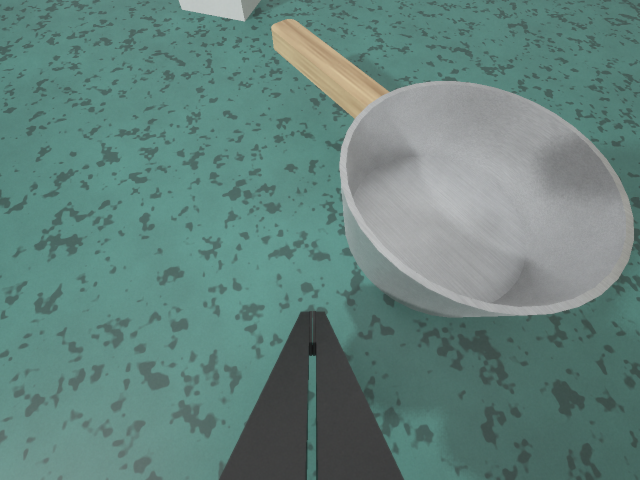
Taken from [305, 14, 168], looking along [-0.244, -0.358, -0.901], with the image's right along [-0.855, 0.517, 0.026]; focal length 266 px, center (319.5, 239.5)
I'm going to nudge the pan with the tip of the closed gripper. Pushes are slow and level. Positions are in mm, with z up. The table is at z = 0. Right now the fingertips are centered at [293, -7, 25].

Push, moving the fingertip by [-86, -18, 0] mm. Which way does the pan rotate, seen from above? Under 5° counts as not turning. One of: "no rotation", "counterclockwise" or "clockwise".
no rotation

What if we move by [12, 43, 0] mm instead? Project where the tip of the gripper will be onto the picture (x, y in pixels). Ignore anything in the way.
[337, 415]

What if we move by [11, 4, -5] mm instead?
[298, 336]
